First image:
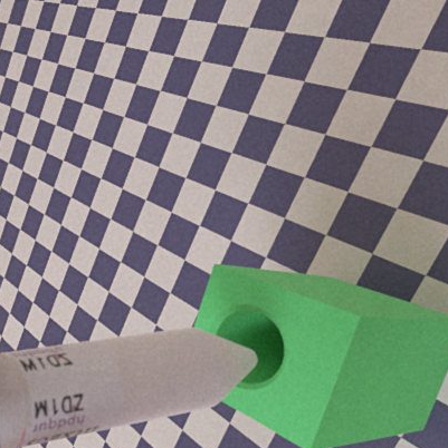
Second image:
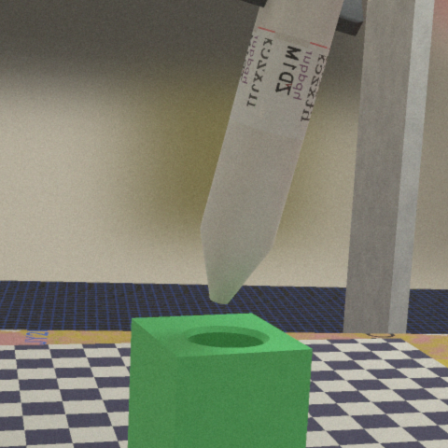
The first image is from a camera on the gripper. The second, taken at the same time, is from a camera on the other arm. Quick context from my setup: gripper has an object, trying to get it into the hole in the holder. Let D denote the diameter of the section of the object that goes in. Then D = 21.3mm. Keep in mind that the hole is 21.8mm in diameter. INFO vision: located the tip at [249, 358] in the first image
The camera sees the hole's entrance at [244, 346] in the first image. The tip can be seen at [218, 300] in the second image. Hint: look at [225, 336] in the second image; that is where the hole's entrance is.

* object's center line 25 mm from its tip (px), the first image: [179, 370]
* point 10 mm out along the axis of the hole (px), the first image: [224, 346]
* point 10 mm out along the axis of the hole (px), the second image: [227, 301]
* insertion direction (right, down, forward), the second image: [-0.06, 0.98, 0.19]
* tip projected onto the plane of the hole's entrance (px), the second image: [217, 330]
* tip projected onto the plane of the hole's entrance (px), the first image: [266, 357]
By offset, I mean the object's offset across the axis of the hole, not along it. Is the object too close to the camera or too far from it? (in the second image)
Too far
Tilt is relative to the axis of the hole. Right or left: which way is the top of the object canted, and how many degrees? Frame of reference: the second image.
Right, 12 degrees
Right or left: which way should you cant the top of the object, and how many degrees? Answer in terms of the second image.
Left, 12 degrees
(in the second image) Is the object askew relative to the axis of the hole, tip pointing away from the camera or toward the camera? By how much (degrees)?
3 deg away
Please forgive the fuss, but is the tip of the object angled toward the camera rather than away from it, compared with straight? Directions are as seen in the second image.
No
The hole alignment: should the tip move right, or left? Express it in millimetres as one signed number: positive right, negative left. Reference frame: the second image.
2.4
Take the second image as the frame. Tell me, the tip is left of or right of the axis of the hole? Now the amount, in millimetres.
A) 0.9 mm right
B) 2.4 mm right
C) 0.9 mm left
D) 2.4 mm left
D
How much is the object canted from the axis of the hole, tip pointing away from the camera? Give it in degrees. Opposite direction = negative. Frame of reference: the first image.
-11
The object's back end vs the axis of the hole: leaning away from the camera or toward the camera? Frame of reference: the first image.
away
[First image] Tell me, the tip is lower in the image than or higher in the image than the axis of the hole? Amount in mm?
3.3 mm lower
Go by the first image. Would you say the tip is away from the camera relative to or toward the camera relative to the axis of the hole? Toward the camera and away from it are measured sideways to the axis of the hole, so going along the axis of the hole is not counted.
toward
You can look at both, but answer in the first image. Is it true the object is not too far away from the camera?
Yes
